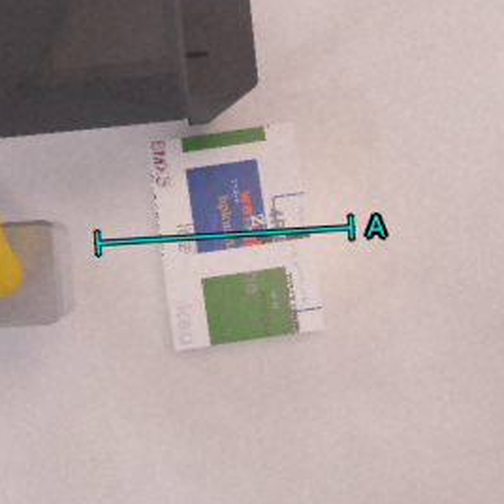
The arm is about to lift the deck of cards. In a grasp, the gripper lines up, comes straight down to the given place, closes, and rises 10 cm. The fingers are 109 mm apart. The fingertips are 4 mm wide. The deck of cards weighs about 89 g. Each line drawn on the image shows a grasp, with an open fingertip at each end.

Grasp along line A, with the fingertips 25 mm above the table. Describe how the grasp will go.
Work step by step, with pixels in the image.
Open fingertips: (97, 243) and (351, 227)
Way in: clear.
Between the pads: nothing. They close 6 mm short of it.
Answer: The fingers miss it, and close on air.
